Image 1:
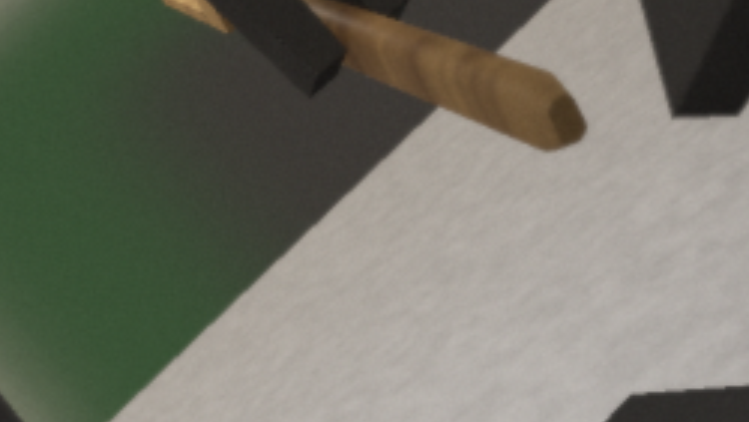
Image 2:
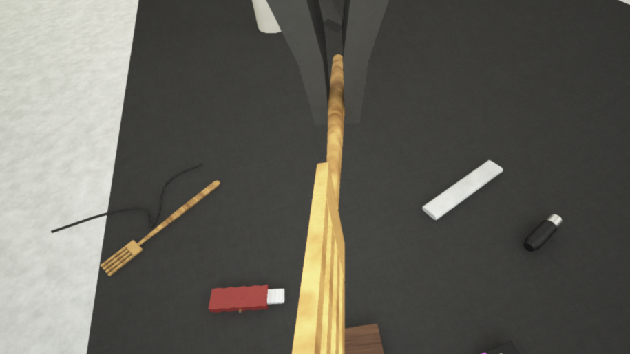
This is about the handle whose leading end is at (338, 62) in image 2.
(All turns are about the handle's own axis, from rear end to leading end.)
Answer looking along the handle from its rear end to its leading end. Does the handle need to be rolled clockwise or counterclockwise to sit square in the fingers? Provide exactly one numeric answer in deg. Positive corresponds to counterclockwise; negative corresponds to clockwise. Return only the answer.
-7
